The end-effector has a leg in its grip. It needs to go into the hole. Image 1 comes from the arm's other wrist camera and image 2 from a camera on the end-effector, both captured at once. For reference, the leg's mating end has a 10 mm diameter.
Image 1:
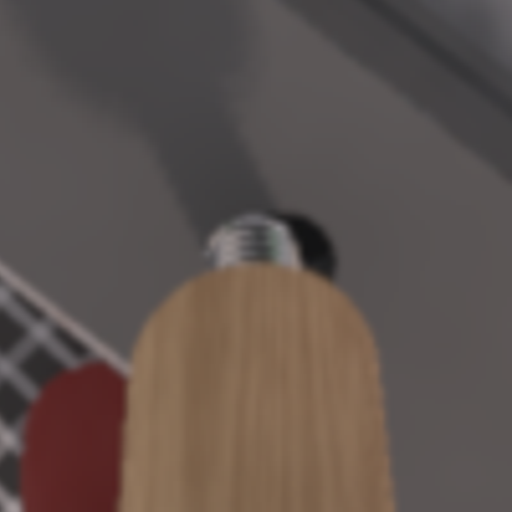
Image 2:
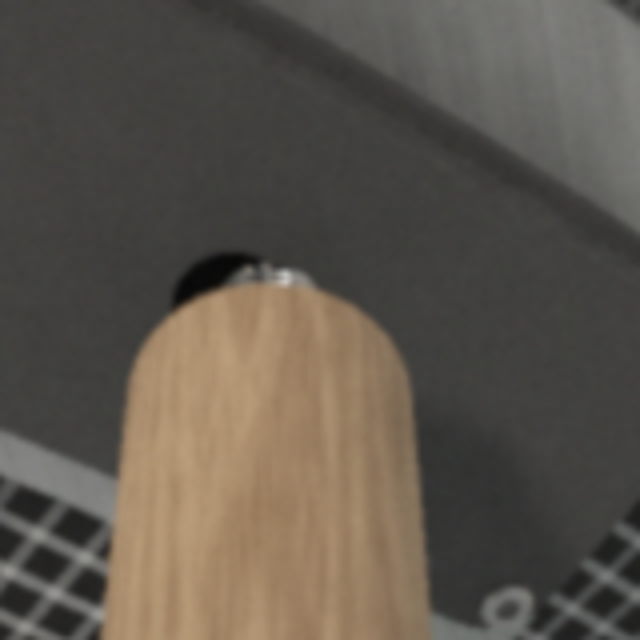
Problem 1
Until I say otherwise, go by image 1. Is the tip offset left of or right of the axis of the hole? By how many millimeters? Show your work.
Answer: Tip at (251, 256), hole at (287, 258)
Gap along the axis ≈ 0.8 mm
Pushed straight in, it lands at (252, 251)
Its miss has a component of 35.4 px left
Scale that way ≈ 9.29 px/mm
Offset = 35.4 / 9.29 = 3.8 mm
So: 3.8 mm left

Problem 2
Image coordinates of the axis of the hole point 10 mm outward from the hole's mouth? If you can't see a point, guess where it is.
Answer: (276, 325)

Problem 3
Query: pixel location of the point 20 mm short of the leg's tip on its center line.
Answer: (255, 403)

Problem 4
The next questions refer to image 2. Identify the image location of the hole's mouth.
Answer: (228, 302)

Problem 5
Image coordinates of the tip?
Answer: (270, 307)

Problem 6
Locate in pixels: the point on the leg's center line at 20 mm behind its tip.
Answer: (269, 427)

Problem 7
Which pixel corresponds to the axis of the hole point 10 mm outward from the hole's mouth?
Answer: (242, 357)

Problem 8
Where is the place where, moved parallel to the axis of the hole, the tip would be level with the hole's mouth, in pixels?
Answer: (268, 303)
